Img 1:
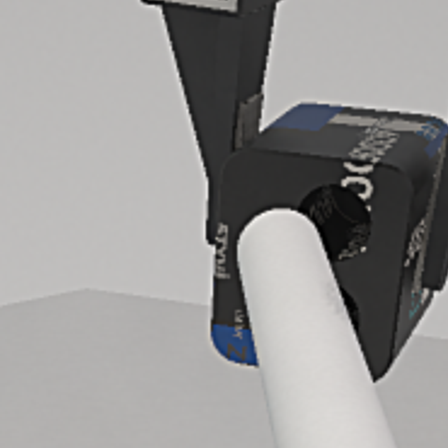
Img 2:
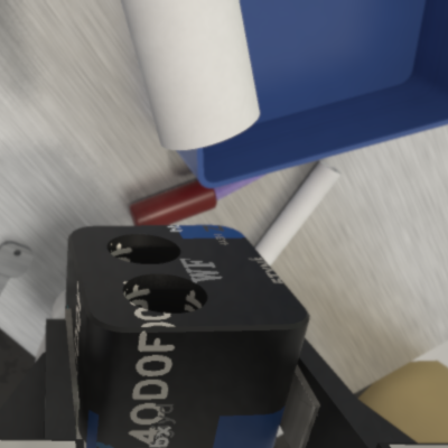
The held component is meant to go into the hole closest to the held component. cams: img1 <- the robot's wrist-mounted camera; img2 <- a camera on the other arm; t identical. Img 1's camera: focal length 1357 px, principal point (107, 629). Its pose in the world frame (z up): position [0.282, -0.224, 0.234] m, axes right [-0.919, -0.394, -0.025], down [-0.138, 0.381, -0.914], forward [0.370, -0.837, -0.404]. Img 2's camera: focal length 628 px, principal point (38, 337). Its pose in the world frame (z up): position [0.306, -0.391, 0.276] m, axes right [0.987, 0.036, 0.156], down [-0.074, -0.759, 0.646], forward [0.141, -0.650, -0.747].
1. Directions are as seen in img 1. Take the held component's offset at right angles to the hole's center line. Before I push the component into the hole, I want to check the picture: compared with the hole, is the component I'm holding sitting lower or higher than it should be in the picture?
higher
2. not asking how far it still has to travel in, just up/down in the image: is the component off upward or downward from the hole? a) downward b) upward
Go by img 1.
b
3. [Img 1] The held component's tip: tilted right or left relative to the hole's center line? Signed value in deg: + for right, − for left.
-22
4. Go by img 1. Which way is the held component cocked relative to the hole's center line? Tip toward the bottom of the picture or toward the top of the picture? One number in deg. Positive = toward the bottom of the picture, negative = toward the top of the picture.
0
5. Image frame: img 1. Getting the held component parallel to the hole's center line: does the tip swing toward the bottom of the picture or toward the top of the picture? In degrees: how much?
0°
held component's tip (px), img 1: (278, 250)
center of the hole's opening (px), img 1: (332, 223)
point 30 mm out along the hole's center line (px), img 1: (279, 281)
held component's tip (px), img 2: (208, 127)
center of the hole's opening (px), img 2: (164, 292)
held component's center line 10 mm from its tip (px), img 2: (189, 45)
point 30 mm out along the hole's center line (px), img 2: (194, 78)
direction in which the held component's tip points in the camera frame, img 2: [0.36, 0.78, 0.52]
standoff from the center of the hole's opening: 24.8 mm
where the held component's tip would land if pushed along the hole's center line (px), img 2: (181, 301)
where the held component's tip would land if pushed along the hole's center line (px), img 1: (323, 205)
